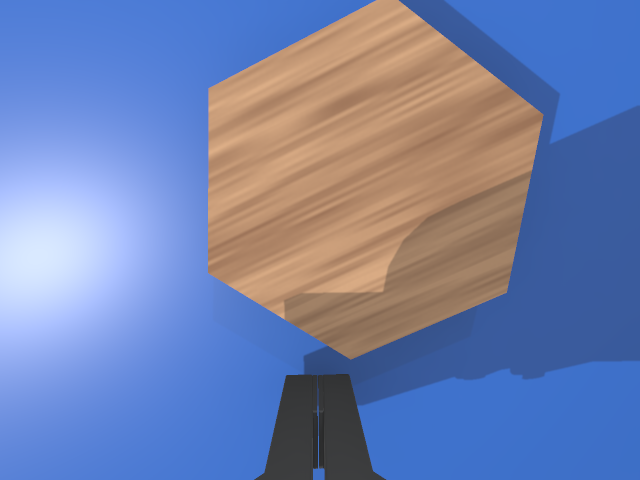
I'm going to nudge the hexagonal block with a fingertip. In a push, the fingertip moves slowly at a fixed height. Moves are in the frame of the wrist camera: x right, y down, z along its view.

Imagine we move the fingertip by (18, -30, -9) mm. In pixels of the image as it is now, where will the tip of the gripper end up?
(393, 284)

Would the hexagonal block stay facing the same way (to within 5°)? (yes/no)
no

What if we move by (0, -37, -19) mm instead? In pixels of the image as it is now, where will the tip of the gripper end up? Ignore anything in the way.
(317, 259)
